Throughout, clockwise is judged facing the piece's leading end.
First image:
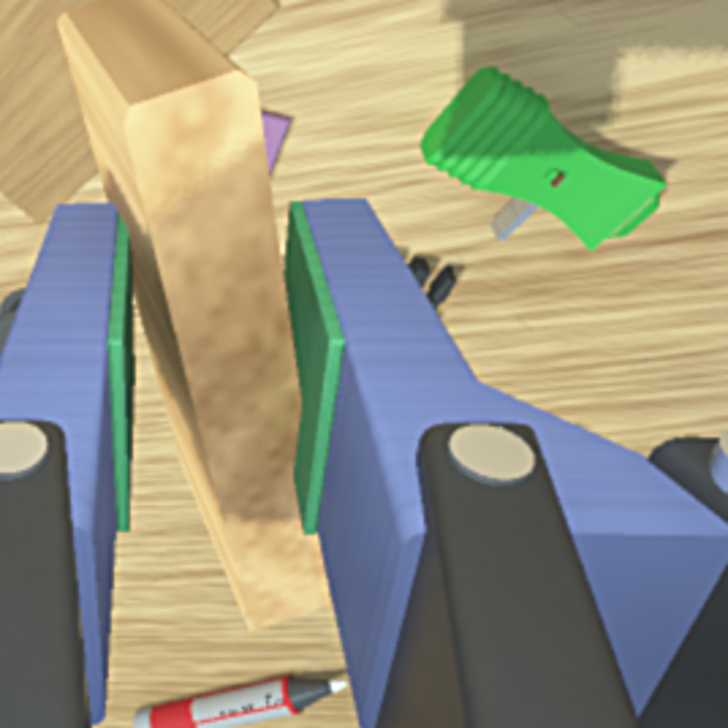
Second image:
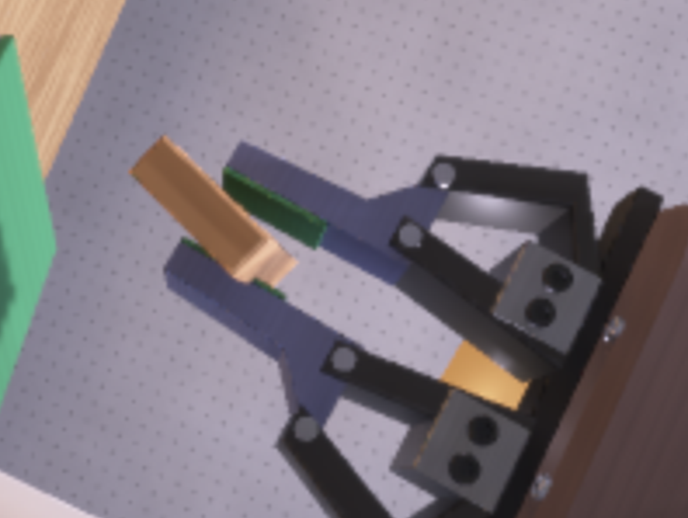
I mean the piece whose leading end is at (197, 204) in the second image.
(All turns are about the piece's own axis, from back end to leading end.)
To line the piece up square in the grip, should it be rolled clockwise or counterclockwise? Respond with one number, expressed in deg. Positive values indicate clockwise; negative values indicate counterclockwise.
-16
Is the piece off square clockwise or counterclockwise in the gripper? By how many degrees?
16° clockwise
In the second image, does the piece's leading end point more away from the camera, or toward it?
Toward
